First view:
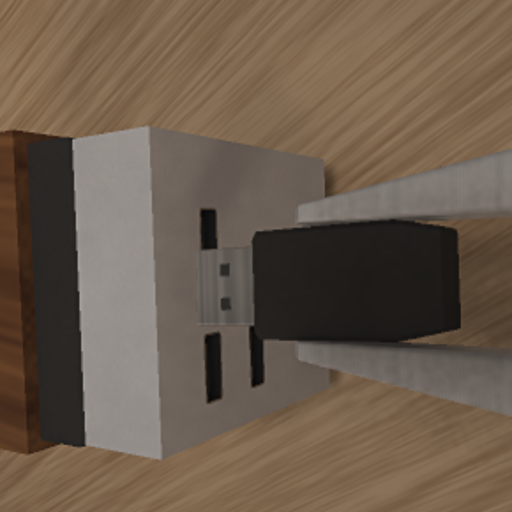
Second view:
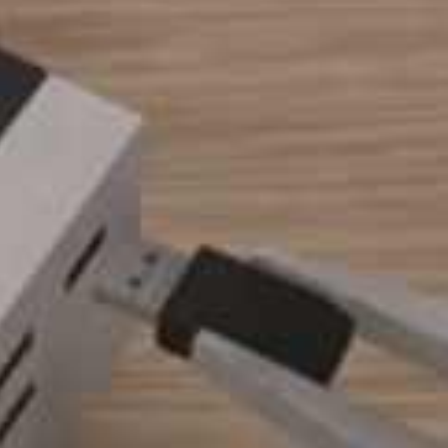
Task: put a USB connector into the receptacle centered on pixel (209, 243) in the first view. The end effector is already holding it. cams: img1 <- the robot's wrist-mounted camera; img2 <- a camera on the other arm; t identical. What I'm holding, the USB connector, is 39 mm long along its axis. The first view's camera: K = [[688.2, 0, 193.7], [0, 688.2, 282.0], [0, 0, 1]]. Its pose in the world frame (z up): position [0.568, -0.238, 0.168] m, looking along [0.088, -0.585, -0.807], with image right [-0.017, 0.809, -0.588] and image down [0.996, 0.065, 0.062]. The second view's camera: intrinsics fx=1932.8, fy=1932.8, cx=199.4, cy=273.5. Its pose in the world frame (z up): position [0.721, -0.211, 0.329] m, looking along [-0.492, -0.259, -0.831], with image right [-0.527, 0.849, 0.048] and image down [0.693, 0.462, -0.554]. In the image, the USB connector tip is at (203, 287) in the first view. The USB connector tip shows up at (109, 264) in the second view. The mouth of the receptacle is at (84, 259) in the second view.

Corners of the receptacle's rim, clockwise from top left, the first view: (200, 209), (215, 209), (217, 275), (202, 277)
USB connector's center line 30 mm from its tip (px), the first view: (382, 281)
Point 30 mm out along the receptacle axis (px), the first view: (363, 236)
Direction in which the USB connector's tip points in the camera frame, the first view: [-0.80, 0.03, 0.59]
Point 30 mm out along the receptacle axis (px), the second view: (245, 336)
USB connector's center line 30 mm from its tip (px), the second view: (282, 340)
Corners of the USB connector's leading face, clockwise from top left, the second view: (127, 229), (125, 246), (90, 300), (91, 282)
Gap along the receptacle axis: 0.0086 m
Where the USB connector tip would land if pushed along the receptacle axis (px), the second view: (61, 241)
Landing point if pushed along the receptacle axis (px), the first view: (162, 287)
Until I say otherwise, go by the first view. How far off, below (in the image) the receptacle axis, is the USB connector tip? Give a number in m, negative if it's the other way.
+0.0078
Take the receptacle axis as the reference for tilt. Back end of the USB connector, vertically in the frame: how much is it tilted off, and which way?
2.1°, up
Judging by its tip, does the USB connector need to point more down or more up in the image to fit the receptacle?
up
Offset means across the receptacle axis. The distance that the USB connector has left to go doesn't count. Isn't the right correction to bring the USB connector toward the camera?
No
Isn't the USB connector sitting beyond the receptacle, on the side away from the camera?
No
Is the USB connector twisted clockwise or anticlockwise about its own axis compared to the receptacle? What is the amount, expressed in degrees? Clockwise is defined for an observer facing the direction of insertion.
Clockwise, 3.5°
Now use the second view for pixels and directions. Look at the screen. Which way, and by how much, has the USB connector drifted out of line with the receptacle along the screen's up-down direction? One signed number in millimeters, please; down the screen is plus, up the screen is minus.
-0.9 mm
